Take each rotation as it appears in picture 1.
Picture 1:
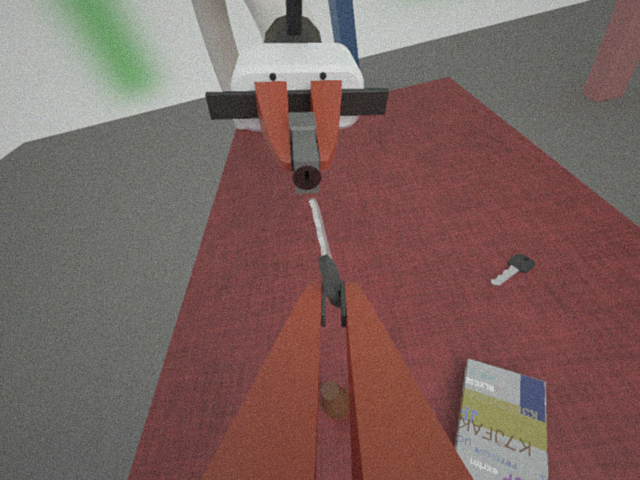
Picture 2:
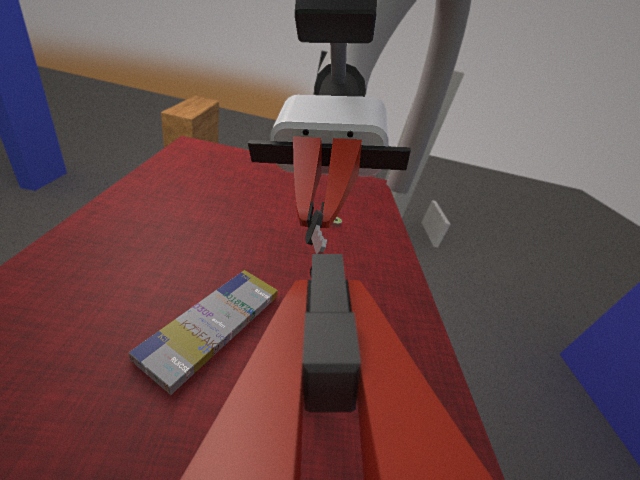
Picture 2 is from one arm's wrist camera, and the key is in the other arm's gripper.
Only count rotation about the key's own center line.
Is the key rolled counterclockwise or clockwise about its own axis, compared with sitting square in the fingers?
counterclockwise
